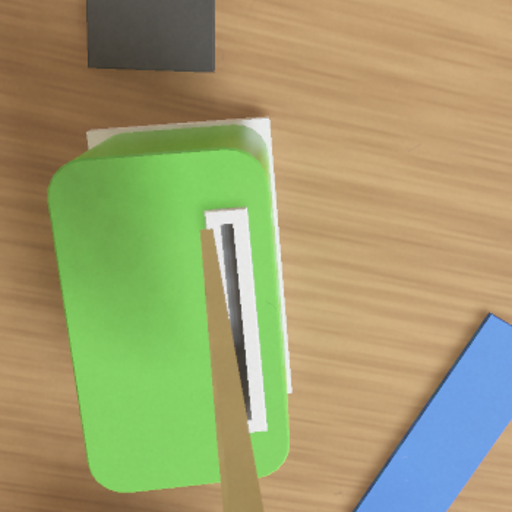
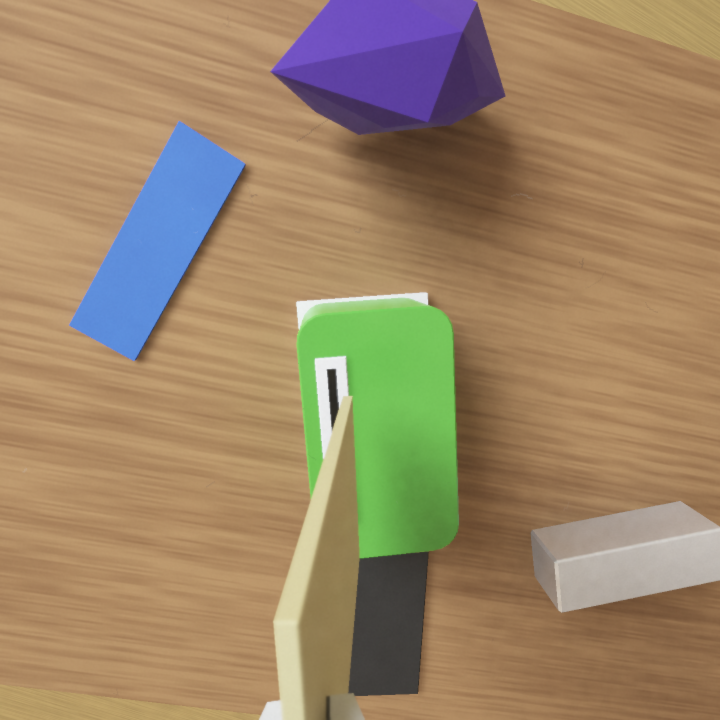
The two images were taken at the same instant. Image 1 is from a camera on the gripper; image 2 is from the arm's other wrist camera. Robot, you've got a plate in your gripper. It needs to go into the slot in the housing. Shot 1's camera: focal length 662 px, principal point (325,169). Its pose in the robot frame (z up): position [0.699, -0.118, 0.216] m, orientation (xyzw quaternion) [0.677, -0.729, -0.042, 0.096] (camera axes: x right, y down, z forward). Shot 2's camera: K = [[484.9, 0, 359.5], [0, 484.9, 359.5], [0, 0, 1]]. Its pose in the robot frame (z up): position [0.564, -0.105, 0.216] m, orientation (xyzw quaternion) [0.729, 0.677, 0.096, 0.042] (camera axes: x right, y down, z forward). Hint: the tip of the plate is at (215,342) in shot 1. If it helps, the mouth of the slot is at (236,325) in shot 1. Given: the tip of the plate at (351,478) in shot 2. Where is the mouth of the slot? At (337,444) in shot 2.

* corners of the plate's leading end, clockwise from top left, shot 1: (199,229), (212,228), (229,447), (217,449)
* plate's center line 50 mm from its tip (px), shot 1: (231,478)
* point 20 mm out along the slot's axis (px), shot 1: (232,361)
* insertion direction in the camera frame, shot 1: [-0.08, -0.19, 0.98]
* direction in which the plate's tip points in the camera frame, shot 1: [-0.21, -0.18, 0.96]
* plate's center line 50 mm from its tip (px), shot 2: (336,579)
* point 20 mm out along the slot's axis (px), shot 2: (339,467)
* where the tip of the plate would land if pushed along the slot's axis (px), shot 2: (348,455)
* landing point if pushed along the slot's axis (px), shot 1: (221,310)

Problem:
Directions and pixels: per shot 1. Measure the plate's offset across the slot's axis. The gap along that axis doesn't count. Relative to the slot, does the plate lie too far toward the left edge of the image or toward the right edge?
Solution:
It lies too far toward the left edge.

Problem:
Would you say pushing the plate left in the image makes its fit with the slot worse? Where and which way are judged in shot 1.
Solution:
Yes

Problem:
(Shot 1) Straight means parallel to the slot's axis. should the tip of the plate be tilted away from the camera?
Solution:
no

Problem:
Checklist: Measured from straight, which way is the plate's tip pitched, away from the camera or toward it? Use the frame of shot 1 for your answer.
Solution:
The tip is pitched 1.6° away from the camera.

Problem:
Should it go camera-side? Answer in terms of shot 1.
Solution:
No.

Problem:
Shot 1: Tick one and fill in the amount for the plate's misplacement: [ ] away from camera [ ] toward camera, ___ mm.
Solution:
Toward camera, 3.7 mm

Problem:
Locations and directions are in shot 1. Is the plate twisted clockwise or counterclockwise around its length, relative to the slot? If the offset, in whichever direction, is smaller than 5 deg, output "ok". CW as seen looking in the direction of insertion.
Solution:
ok

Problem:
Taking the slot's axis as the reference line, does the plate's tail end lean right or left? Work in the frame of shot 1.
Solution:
right

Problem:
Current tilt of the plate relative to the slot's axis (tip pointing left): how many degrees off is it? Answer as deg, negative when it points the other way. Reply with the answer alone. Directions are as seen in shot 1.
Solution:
7.4

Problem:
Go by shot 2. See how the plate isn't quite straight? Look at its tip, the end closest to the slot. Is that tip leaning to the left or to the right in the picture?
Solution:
Right

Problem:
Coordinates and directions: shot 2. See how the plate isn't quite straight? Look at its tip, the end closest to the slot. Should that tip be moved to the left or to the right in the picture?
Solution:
Left
